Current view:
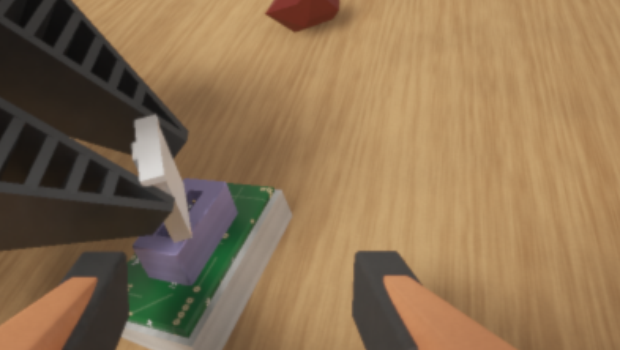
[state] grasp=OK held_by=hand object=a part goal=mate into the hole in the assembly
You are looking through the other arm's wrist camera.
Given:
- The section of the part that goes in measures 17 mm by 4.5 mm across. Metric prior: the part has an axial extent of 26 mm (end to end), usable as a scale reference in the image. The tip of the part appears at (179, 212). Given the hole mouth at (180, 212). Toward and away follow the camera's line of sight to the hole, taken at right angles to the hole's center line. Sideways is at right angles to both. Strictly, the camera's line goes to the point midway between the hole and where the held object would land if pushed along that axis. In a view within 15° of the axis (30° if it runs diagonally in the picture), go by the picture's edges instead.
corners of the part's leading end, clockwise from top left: (167, 189), (183, 184), (192, 238), (174, 243)
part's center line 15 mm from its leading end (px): (162, 176)
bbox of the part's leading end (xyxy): [167, 184, 192, 243]
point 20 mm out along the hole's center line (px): (151, 151)
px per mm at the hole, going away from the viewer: 2.3
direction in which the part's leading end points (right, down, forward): [0.17, 0.67, 0.73]
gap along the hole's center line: 2.8 mm
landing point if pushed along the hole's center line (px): (183, 220)
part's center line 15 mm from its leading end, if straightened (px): (157, 166)
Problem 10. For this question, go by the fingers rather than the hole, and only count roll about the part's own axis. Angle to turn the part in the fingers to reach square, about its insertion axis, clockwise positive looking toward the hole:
+14.8°
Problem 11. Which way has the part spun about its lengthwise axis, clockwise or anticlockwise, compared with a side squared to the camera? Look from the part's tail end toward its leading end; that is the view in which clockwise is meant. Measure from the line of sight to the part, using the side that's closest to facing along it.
clockwise
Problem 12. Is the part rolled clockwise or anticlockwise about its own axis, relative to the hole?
anticlockwise
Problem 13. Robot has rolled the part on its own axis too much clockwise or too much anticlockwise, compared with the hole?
anticlockwise
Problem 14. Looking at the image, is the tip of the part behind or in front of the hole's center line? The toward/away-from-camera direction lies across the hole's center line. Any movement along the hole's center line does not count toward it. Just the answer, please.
in front
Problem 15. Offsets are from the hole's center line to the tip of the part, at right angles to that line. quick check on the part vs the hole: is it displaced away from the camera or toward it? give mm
toward the camera, 3.7 mm
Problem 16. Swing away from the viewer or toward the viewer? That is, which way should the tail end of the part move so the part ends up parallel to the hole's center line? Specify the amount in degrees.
15.0° away
